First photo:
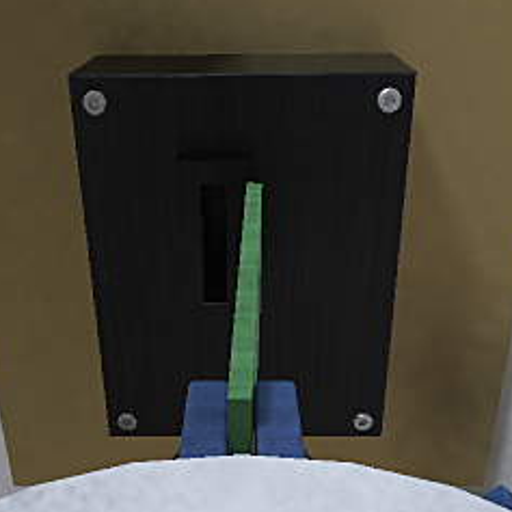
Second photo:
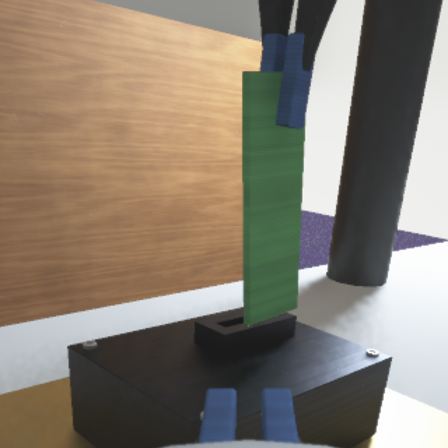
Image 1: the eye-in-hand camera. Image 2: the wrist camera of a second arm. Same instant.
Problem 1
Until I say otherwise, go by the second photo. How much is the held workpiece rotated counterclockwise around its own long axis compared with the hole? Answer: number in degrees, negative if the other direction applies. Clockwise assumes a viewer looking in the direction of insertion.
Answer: -1
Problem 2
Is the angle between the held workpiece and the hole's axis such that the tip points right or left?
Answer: right
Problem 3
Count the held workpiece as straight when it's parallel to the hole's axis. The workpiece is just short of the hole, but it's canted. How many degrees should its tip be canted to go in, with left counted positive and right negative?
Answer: +5°
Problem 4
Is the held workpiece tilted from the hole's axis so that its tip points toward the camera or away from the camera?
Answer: away
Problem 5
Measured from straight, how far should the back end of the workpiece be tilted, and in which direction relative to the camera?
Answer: 3°, away from the camera
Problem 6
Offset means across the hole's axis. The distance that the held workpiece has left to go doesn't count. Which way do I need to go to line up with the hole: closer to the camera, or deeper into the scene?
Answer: Deeper into the scene.
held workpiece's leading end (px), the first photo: [254, 238]
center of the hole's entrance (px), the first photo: [214, 246]
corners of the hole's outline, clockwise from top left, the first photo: [200, 185], [224, 185], [227, 302], [204, 302]
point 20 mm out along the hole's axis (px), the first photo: [209, 280]
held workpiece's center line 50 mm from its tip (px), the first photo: [246, 364]
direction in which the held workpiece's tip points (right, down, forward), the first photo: [0.04, -0.58, 0.82]
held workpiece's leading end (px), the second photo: [271, 315]
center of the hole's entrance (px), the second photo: [247, 318]
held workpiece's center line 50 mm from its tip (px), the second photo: [274, 169]
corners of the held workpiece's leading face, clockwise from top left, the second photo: [243, 323], [290, 306], [297, 308], [249, 326]
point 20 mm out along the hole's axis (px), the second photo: [252, 265]
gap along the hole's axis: 3 mm
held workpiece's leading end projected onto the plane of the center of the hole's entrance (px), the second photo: [270, 324]
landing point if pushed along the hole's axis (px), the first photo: [254, 233]
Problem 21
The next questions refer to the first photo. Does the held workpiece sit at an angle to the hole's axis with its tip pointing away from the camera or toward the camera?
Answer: toward
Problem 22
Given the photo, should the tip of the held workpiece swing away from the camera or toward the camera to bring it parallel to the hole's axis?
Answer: away
